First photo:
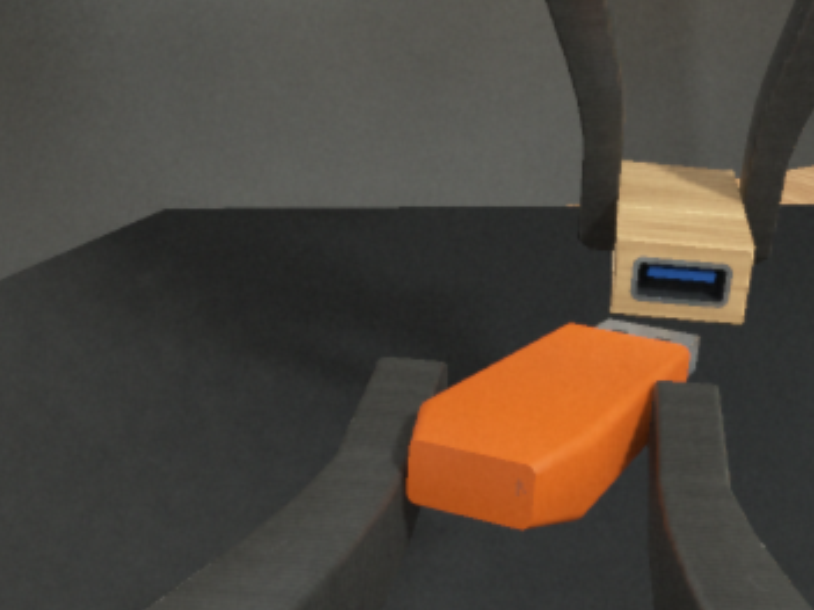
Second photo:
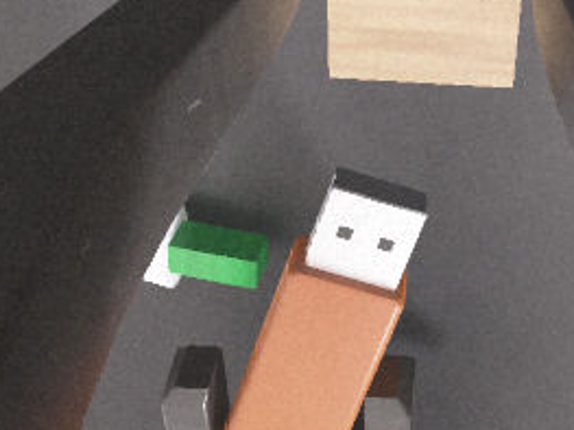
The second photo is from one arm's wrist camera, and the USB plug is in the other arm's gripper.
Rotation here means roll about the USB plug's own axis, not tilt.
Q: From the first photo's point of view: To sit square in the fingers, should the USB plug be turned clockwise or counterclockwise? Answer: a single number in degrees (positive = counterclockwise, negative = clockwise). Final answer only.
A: 2
